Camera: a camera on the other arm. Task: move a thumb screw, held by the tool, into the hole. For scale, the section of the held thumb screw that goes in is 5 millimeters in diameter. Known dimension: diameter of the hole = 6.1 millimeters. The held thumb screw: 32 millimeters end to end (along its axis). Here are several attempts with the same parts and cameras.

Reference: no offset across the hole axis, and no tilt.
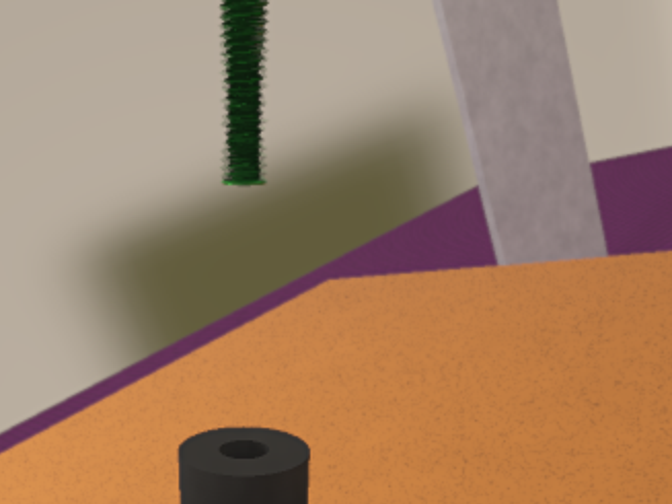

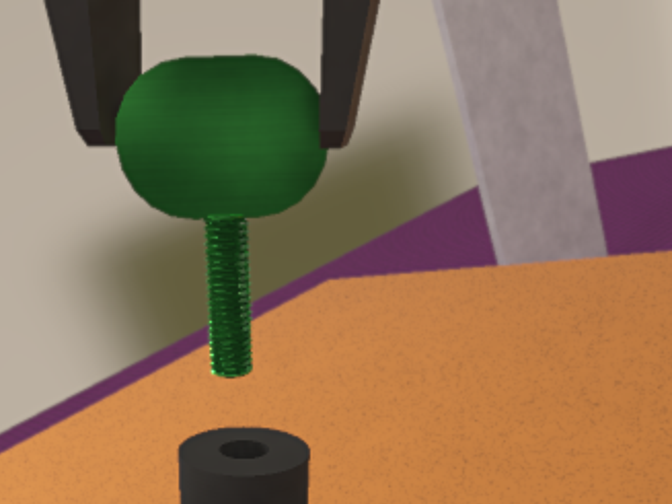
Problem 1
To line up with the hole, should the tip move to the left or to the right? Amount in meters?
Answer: Right, 0.0014 m

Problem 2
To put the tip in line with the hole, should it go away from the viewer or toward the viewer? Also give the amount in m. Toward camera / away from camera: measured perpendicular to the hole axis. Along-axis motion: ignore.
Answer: Away, 0.0003 m

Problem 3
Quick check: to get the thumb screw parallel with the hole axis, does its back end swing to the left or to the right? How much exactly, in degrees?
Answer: Right, 1.7 deg

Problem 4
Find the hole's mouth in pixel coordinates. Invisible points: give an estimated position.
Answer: (243, 449)

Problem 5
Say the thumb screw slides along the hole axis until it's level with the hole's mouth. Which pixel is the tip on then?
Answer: (232, 450)

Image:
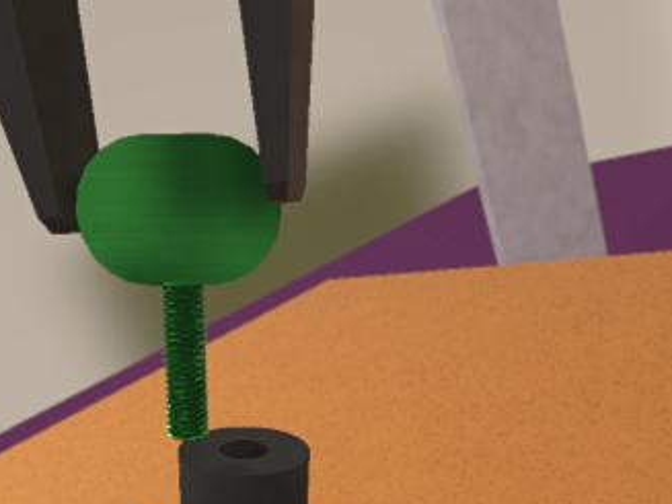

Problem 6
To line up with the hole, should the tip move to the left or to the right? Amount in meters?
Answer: Right, 0.0066 m

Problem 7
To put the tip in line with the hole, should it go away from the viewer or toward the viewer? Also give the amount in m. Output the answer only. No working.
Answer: Away, 0.0024 m

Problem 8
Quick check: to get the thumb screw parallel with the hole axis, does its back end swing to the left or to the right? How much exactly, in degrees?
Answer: Right, 0.4 deg

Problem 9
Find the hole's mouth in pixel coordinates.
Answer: (243, 449)

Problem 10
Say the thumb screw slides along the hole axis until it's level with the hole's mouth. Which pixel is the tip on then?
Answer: (188, 457)

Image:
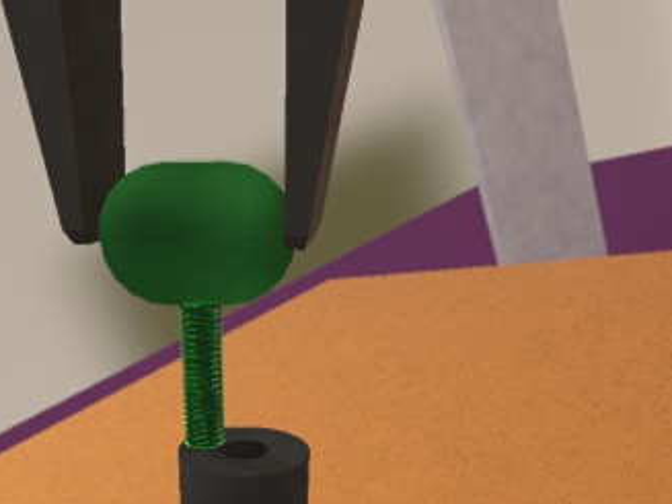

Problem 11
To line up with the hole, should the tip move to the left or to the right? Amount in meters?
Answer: Right, 0.0047 m

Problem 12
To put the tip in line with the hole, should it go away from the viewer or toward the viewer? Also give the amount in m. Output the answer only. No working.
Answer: Toward, 0.0016 m

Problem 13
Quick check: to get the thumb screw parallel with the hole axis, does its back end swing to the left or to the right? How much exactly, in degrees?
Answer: Right, 0.5 deg

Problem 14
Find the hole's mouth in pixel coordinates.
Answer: (243, 449)

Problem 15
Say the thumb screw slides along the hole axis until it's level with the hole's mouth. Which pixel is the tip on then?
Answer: (205, 444)

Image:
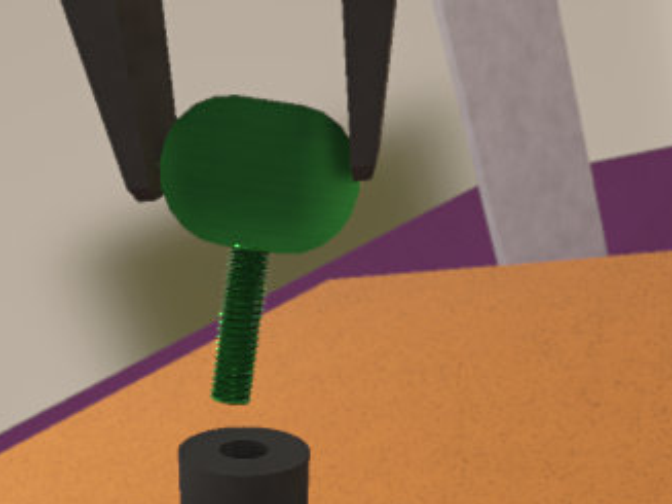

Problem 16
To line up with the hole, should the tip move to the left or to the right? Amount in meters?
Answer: Right, 0.0016 m

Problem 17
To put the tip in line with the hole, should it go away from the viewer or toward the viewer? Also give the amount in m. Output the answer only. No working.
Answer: Toward, 0.0002 m

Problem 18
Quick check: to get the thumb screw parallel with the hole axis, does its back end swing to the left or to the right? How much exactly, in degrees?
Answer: Left, 7.8 deg

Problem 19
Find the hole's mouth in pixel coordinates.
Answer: (243, 449)

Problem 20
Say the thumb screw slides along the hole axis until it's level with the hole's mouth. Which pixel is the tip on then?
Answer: (230, 448)
